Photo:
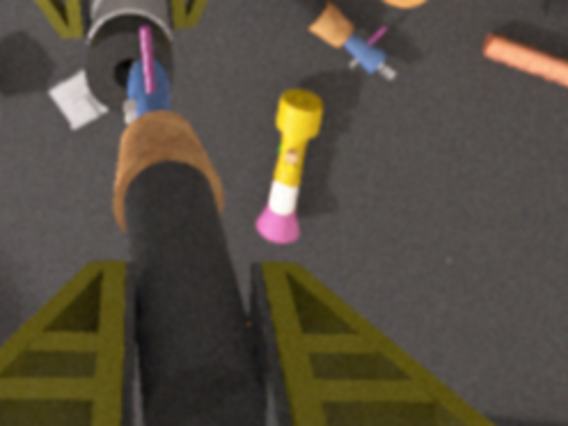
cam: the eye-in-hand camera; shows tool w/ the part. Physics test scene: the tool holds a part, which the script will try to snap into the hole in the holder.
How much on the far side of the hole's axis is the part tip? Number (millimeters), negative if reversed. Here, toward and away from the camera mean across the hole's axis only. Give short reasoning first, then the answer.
Tip at (145, 70), hole at (129, 73)
Gap along the axis ≈ 0.5 mm
Pushed straight in, it lands at (145, 69)
Its miss has a component of 5.0 px closer to the camera
Scale that way ≈ 6.0 px/mm
Offset = 5.0 / 6.0 = 0.8 mm
=> -0.8
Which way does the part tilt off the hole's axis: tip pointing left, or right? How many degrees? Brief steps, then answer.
Tip at (145, 70)
50 mm back along its center line: (184, 290)
If it were straight, that would be at (147, 301)
The difference has a component of 37.2 px right
At about 10.07 px/mm, that's 37.2 / 10.07 = 3.7 mm
Its rear end leans asin(3.7 / 50) = 4° that way, so its tip points left
=> 4 degrees left
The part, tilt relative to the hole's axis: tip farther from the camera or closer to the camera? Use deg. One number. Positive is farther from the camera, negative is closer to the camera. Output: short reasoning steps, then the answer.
If it were straight, the part would be seen about 27° from end-on
It's seen about 26° from end-on
Its rear end leans 27 - 26 = 1° closer to the camera, so its tip points farther from the camera
=> +1
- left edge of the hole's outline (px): (112, 73)
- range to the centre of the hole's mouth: 14.5 cm
